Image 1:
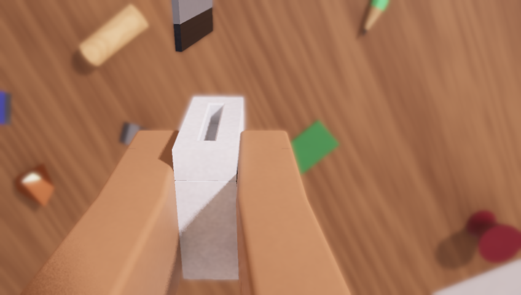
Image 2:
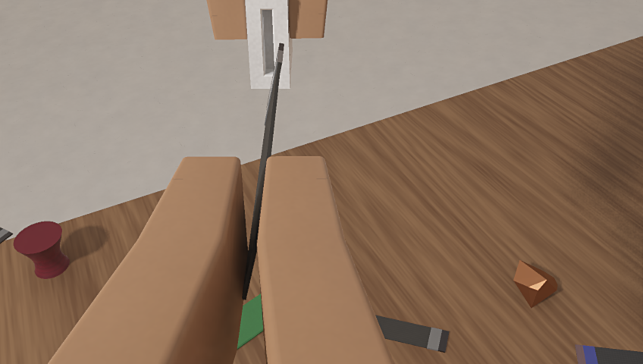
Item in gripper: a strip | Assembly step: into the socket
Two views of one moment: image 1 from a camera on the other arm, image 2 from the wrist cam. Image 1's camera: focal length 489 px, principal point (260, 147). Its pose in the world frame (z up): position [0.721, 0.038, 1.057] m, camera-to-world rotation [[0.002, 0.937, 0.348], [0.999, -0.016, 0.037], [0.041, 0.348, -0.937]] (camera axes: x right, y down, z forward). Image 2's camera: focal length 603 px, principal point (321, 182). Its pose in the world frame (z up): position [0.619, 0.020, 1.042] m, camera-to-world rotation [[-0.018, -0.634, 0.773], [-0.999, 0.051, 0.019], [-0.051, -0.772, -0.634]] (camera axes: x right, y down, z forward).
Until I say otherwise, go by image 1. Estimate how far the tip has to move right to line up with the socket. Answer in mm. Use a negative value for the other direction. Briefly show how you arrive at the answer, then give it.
Tip at (195, 40), socket at (212, 120)
Gap along the axis ≈ 12.6 mm
Pushed straight in, it lands at (200, 115)
Its miss has a component of 11.7 px left
Scale that way ≈ 6.06 px/mm
Offset = 11.7 / 6.06 = 1.9 mm
Answer: 1.9
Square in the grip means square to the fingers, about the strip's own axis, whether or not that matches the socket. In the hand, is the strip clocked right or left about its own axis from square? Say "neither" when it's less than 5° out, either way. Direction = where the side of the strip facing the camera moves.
Left
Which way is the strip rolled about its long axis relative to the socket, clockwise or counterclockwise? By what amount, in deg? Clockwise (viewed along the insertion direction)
Clockwise, 13°
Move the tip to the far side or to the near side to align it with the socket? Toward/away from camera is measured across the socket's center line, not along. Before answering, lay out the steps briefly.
Image 1: tip at (195, 40), socket at (212, 120)
Image 2: tip at (275, 74), socket at (268, 43)
Let g be the gap along the axis, d the offset away from image 1's camera, and s the offset to the right in image 1
s ≈ -1.9 mm
In image 1 it looks 12.5 mm out along the axis: 0.92 g + 0.38 d = 12.5
In image 2 it looks 5.9 mm out along the axis: 0.36 g + 0.88 d + 0.31 s = 5.9
Solving: g = 12.7 mm, d = 2.2 mm
Answer: Near side
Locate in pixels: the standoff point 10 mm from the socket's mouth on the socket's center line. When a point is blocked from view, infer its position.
(209, 60)
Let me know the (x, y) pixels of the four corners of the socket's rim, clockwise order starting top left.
(210, 103), (223, 103), (214, 140), (198, 139)
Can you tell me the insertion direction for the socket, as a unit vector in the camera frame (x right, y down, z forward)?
[0.00, 0.90, 0.44]
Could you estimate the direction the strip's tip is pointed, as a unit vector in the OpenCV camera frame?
[0.00, 0.90, 0.44]
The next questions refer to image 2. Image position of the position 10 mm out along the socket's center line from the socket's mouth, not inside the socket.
(265, 60)
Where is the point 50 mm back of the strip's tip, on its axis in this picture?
(257, 217)
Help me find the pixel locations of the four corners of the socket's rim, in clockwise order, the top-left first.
(261, 10), (272, 10), (274, 75), (264, 75)
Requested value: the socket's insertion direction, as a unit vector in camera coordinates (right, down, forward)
[-0.01, -0.56, 0.83]
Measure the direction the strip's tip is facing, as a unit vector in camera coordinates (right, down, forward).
[-0.01, -0.56, 0.83]
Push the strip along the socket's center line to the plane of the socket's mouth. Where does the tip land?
(278, 51)
